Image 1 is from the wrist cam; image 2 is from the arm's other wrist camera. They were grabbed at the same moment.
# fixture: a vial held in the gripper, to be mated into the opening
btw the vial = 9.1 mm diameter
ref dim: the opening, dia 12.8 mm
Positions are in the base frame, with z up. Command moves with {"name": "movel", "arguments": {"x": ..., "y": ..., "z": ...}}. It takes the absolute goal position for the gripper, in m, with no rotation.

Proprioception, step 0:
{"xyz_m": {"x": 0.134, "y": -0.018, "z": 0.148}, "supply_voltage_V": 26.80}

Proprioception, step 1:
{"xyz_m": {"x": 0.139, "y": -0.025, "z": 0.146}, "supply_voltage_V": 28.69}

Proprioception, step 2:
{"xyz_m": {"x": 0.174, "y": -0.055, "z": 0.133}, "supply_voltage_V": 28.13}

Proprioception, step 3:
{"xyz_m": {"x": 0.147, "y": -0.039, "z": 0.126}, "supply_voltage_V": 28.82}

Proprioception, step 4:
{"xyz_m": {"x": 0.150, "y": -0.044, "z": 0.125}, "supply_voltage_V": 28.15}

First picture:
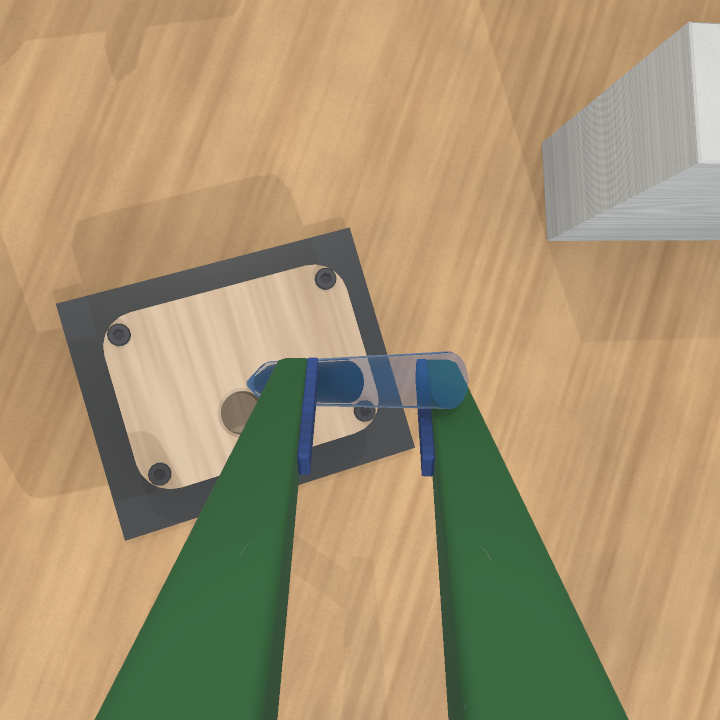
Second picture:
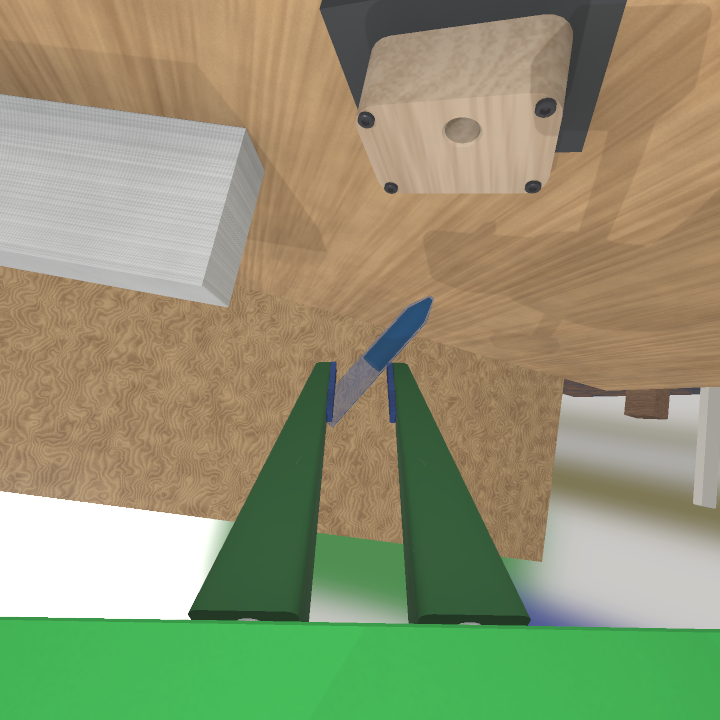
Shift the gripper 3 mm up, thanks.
{"name": "movel", "arguments": {"x": 0.150, "y": -0.044, "z": 0.128}}
